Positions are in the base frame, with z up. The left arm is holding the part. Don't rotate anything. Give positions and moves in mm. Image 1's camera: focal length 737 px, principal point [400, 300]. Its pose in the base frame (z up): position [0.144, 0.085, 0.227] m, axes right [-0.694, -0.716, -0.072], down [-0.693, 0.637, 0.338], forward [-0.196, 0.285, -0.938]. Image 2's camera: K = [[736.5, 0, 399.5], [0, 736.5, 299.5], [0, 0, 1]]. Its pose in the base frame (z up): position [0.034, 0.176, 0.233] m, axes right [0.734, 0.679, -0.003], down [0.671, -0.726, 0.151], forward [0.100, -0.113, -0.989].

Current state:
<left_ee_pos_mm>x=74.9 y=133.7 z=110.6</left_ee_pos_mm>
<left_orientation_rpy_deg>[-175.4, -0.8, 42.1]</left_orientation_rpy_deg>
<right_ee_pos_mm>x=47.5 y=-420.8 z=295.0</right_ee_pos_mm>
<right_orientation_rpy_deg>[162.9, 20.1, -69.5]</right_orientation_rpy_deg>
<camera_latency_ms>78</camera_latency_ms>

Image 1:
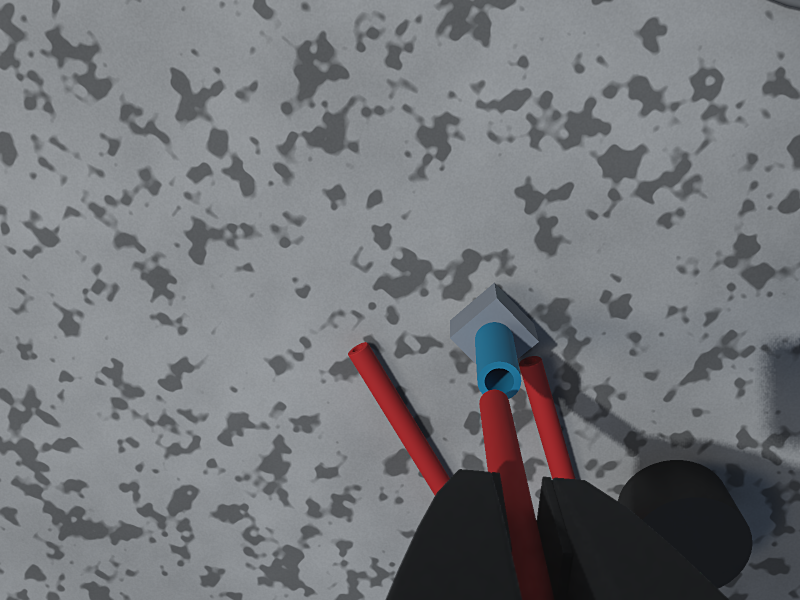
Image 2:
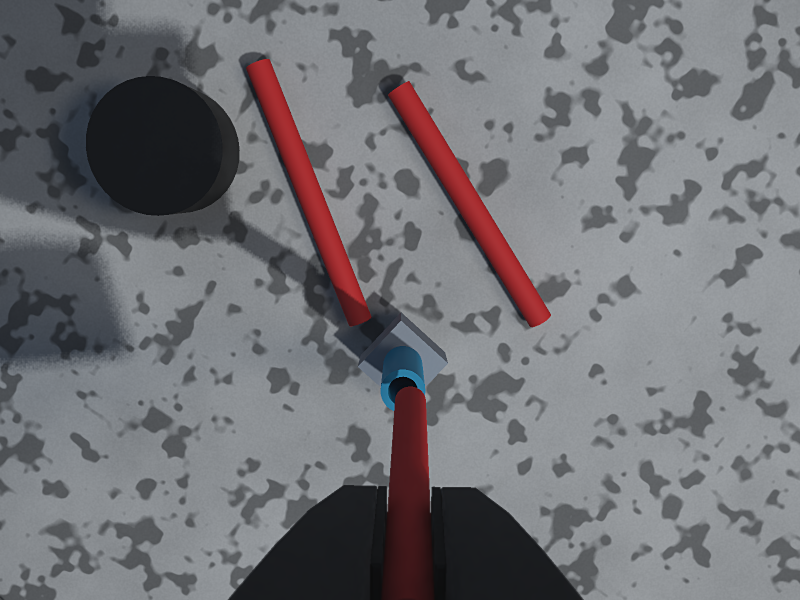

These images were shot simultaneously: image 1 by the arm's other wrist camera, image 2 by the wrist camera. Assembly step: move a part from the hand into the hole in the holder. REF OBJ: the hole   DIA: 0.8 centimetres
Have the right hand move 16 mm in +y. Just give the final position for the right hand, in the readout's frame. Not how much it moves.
x=47.5 y=-404.8 z=295.0
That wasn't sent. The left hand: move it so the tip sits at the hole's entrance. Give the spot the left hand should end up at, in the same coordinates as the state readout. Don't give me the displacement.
x=74.1 y=131.9 z=99.0
